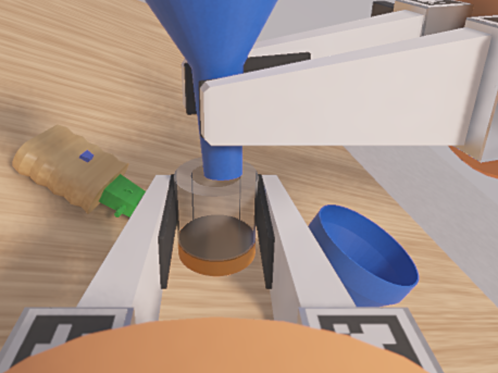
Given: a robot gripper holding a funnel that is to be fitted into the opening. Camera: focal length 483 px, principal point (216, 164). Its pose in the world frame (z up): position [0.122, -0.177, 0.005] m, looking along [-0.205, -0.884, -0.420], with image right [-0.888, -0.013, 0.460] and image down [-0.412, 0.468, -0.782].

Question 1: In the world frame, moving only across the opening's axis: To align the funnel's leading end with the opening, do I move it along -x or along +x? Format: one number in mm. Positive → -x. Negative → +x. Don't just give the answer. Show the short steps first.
Move right ≈ -2.1 mm, along [-0.88, -0.01, 0.47]
Move to the far side ≈ 4.6 mm, along [0.01, -1.00, -0.01]
x: -2.1 × -0.88 + 4.6 × 0.01 = 1.9 mm
Answer: -1.9

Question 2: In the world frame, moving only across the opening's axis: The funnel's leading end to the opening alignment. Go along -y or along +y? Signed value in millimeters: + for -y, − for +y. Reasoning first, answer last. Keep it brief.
Move right ≈ -2.1 mm, along [-0.88, -0.01, 0.47]
Move to the far side ≈ 4.6 mm, along [0.01, -1.00, -0.01]
y: -2.1 × -0.01 + 4.6 × -1.0 = -4.6 mm
Answer: 4.6

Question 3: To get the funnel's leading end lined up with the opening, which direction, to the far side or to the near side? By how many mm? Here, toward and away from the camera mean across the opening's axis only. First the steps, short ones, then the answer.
Leading end at (223, 174), opening at (216, 174)
Gap along the axis ≈ 2.7 mm
Pushed straight in, it lands at (223, 182)
Its miss has a component of 7.9 px to the near side
Scale that way ≈ 1.71 px/mm
Offset = 7.9 / 1.71 = 4.6 mm
Answer: far side, 4.6 mm

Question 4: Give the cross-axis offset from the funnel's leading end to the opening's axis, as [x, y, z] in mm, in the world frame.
[1.9, -4.6, -1.0]

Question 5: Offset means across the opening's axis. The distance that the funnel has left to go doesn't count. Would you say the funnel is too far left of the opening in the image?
No

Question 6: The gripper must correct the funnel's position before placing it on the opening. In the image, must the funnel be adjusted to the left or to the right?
To the left

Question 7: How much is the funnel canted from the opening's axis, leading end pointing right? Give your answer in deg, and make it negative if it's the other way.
3

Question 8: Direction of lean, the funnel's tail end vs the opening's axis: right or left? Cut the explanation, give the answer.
left

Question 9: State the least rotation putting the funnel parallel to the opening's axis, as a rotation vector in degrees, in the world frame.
[-9, -3, 5]

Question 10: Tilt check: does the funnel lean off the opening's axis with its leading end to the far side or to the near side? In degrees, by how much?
near side, 11 deg

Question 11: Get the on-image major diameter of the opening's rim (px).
50 px

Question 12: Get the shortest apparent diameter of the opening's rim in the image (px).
24 px

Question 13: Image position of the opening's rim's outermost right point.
(240, 174)

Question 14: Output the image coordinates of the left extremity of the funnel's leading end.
(204, 175)

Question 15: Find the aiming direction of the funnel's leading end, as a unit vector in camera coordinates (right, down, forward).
[0.06, 0.95, 0.29]

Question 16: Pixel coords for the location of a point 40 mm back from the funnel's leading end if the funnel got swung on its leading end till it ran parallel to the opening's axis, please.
(222, 29)

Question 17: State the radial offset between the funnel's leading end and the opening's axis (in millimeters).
5.1 mm
